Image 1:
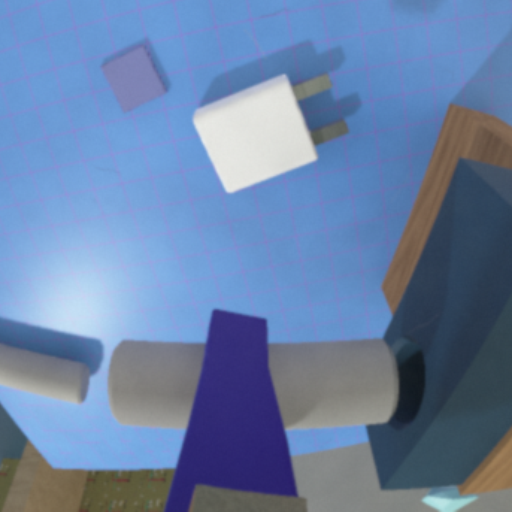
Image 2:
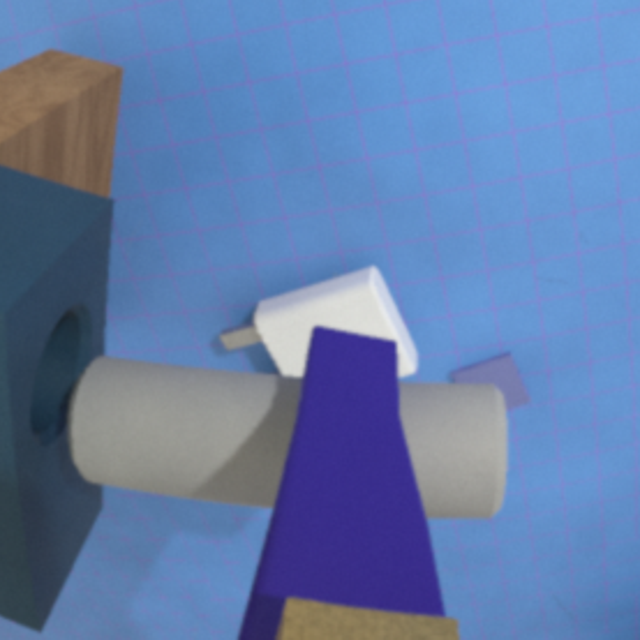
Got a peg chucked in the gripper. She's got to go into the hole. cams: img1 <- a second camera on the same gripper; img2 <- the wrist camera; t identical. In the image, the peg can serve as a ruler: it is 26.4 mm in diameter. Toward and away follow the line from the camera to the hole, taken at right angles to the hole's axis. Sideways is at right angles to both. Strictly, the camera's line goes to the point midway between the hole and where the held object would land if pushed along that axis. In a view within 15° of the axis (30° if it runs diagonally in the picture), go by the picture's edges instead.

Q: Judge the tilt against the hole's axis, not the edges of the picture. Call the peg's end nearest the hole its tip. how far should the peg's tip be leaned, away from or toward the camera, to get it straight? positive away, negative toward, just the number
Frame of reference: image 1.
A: +8.9°
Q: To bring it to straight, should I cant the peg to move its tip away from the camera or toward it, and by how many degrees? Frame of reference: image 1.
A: Tip away from the camera, 8.9°
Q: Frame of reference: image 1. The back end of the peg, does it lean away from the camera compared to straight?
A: Yes
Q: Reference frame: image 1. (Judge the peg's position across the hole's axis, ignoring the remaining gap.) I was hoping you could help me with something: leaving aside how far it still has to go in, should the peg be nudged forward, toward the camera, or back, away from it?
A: back
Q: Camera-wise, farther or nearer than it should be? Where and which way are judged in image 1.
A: Nearer
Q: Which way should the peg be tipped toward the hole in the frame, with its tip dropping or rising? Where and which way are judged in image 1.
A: dropping
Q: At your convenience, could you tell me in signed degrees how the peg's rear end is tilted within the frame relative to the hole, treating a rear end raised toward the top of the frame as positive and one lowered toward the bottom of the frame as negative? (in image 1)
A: -8.3°
